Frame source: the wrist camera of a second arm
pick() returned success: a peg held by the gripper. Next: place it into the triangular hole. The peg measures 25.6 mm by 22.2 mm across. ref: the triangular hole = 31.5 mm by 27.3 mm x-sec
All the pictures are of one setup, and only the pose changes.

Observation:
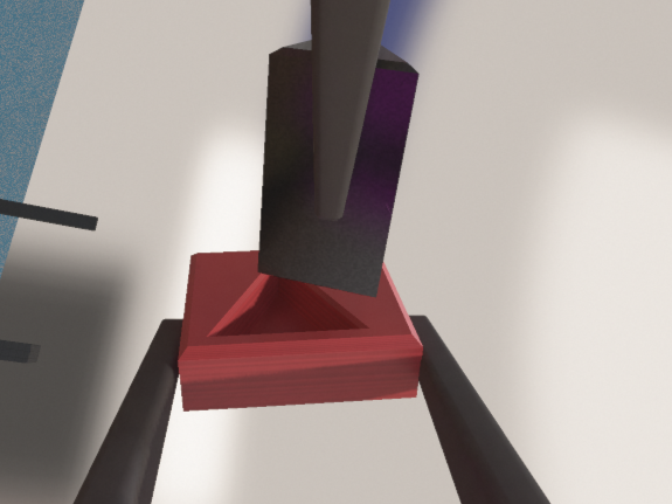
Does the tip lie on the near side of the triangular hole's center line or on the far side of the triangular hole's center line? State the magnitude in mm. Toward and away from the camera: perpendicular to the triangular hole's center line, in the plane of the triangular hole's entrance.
Far side, 1.3 mm
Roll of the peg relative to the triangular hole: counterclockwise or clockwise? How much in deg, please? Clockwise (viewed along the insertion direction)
Clockwise, 18°
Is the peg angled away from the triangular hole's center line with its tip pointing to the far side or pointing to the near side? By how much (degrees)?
Far side, 5°
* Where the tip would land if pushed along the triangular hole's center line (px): (320, 300)

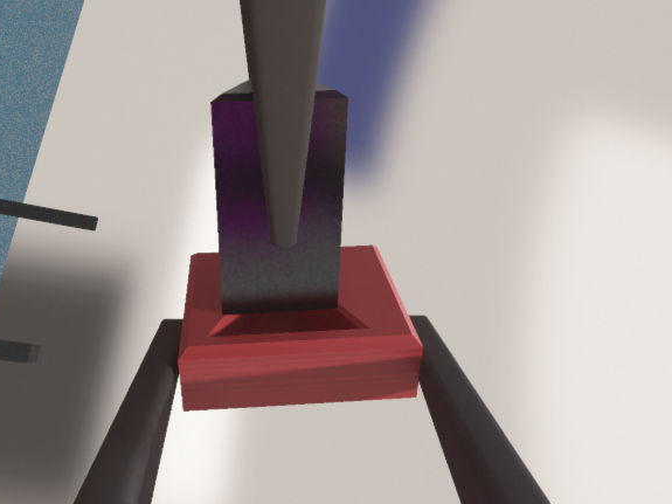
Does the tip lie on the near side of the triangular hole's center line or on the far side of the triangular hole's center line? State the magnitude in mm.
Far side, 2.5 mm
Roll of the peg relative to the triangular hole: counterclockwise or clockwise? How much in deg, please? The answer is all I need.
Counterclockwise, 1°
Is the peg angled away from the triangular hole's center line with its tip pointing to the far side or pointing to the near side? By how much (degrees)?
0°
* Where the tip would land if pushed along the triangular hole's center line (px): (277, 295)

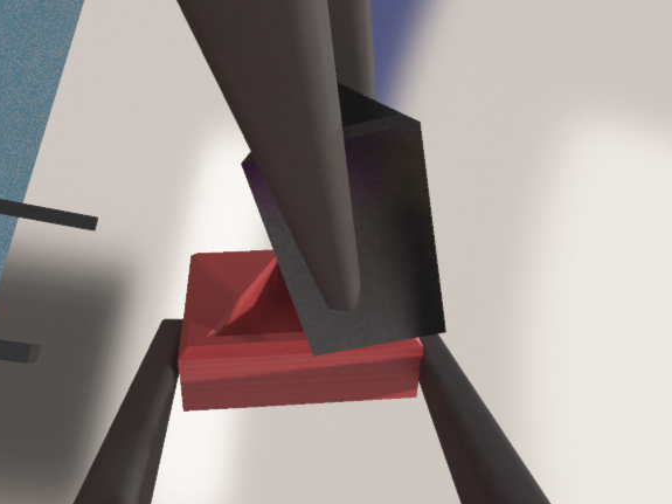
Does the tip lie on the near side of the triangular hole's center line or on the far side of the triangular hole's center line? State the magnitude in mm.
Near side, 10.7 mm
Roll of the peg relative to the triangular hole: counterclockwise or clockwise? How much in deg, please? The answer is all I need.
Clockwise, 4°
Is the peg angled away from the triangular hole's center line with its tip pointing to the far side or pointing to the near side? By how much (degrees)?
Far side, 15°
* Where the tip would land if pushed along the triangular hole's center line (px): (370, 341)

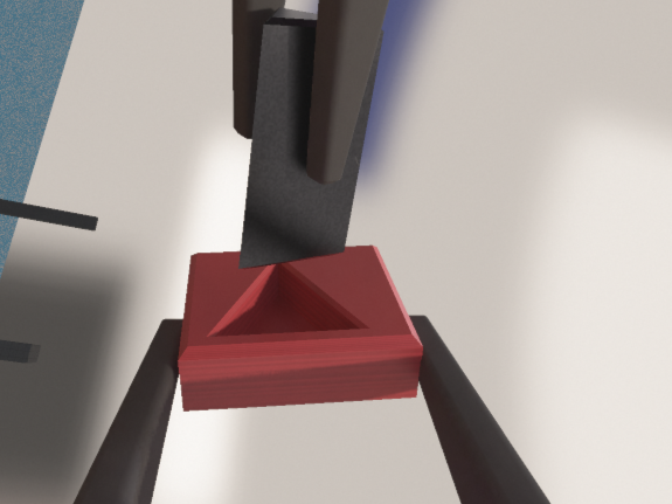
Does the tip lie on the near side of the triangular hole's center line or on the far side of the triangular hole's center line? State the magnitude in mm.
Far side, 2.7 mm
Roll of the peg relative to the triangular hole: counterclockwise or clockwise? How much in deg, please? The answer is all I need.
Counterclockwise, 22°
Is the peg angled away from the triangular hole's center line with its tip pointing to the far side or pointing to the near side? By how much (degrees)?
Near side, 3°
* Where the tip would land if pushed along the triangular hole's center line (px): (278, 295)

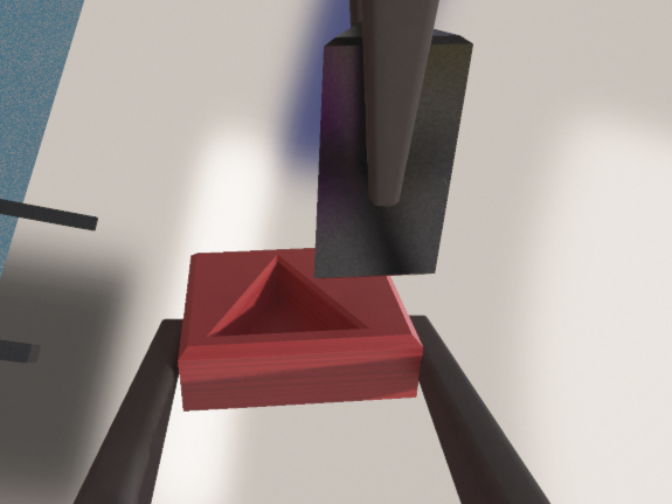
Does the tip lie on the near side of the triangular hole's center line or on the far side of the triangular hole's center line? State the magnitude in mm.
Far side, 2.3 mm
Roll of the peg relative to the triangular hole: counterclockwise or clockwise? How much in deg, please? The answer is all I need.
Clockwise, 1°
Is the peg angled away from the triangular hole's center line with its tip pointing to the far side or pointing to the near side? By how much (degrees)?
Far side, 3°
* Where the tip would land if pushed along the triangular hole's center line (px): (363, 301)

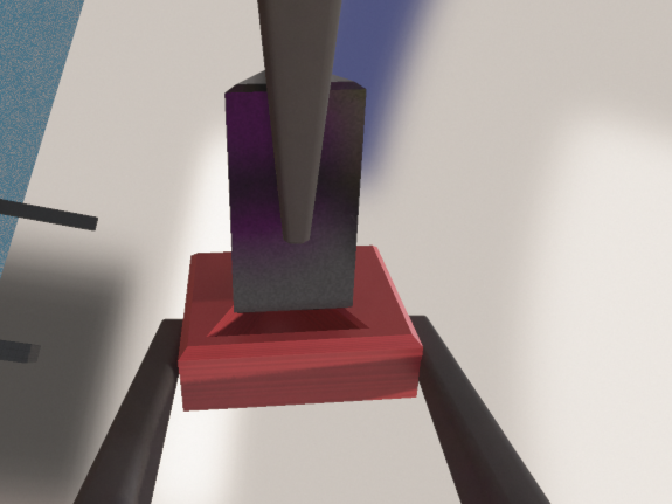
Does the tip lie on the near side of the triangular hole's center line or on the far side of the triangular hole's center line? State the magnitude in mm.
Far side, 0.2 mm
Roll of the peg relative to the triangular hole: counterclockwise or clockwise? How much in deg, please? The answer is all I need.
0°
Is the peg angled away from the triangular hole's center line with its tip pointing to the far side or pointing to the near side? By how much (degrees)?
0°
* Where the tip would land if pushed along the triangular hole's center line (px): (290, 302)
